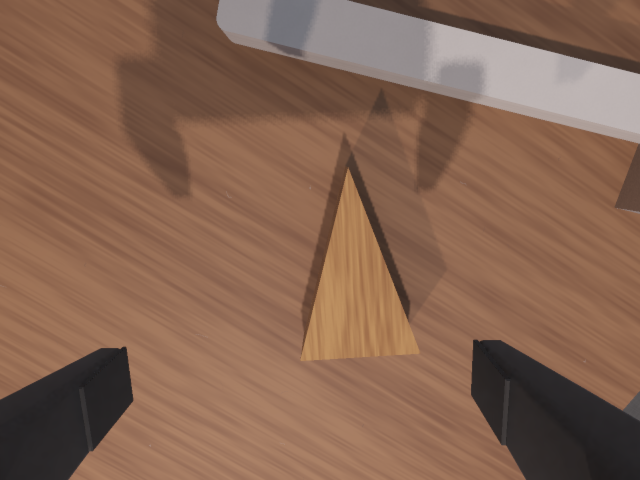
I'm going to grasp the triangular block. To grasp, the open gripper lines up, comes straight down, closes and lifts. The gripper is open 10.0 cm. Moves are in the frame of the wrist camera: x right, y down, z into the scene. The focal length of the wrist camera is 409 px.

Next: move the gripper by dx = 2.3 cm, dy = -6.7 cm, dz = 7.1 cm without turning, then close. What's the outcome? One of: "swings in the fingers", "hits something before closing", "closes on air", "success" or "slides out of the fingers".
success

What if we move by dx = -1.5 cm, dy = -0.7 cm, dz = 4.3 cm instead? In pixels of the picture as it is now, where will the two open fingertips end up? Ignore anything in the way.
(141, 321) and (392, 316)

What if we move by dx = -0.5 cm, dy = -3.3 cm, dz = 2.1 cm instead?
(144, 257) and (435, 250)

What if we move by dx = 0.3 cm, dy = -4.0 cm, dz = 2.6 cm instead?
(173, 238) and (453, 231)

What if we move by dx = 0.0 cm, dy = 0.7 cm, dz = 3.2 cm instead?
(170, 364) and (439, 359)

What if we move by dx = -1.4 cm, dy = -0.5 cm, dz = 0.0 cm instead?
(83, 356) and (422, 349)

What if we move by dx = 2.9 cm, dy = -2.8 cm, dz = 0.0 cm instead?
(227, 279) and (570, 271)

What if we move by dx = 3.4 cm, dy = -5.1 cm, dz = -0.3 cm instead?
(243, 201) and (596, 191)
